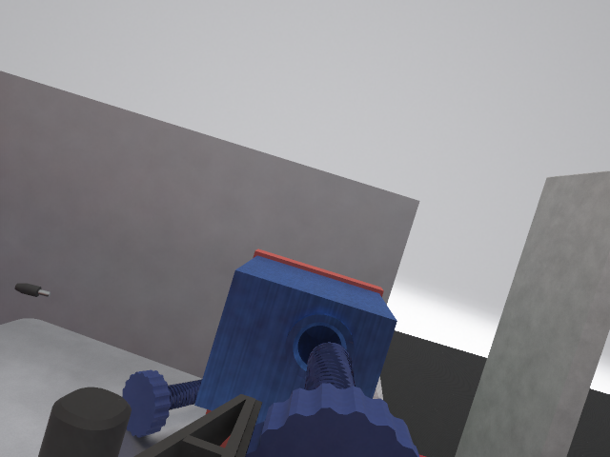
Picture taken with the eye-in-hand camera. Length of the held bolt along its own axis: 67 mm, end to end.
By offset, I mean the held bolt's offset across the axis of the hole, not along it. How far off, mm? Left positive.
-3.7 mm

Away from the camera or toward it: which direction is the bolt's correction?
Toward the camera.

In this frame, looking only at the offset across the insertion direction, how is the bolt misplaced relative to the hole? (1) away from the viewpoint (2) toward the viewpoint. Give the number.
1

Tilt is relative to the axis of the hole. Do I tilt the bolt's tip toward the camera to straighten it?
No.

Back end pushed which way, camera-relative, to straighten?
Toward the camera.

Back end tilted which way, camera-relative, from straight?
Away from the camera.
